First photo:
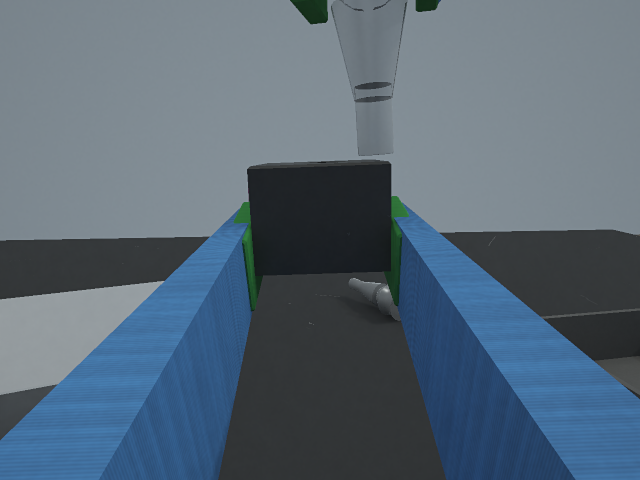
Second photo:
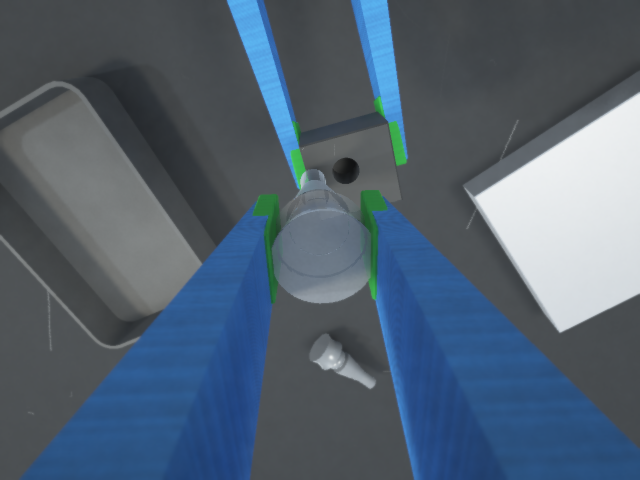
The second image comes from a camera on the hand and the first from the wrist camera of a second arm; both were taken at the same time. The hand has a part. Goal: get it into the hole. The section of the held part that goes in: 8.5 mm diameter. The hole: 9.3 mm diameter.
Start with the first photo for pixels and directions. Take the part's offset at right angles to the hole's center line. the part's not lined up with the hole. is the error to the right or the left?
to the right
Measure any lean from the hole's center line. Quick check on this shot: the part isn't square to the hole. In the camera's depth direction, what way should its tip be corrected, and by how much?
Away from the camera, 2°
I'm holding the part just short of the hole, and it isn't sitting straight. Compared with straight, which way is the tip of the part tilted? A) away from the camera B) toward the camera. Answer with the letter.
B
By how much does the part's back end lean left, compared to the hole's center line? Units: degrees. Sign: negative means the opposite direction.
+2
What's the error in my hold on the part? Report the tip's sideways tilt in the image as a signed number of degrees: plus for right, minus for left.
2°
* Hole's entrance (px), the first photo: [327, 162]
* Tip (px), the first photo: [375, 154]
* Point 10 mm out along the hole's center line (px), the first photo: [326, 118]
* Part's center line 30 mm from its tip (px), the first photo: [369, 18]
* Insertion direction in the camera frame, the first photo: [0.04, 0.98, 0.21]
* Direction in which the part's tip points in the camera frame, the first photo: [0.07, 0.98, 0.18]
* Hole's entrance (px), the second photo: [345, 171]
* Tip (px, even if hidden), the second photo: [313, 180]
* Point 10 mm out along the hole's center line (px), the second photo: [348, 179]
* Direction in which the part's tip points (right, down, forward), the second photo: [-0.06, -0.45, 0.89]
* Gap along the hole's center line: 1.3 mm
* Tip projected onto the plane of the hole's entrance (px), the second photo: [313, 179]
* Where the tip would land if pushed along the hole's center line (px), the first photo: [376, 160]
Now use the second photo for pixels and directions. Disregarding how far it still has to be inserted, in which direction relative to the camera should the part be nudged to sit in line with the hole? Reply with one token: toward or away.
toward
